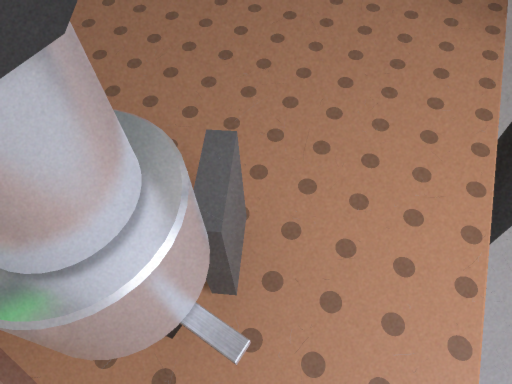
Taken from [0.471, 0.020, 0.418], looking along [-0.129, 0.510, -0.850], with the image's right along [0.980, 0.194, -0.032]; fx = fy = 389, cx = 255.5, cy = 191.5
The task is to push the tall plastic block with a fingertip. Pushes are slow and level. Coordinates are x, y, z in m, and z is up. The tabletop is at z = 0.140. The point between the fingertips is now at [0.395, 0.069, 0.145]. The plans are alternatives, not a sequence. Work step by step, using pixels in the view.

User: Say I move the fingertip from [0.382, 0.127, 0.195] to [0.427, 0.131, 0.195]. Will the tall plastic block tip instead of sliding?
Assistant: Center of mass: [223, 221]
Path: [165, 214] to [233, 218]
The push is 0.055 m up, and the edge of the base is 0.009 m past the center of mass.
Tipping takes table friction over about 0.2, and most tables have more.
Answer: Yes

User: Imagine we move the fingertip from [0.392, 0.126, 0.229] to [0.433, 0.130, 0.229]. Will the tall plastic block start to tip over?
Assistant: Center of mass: [223, 221]
Path: [167, 189] to [237, 194]
The push is 0.089 m up, and the edge of the base is 0.009 m past the center of mass.
Tipping takes table friction over about 0.1, and most tables have more.
Answer: Yes
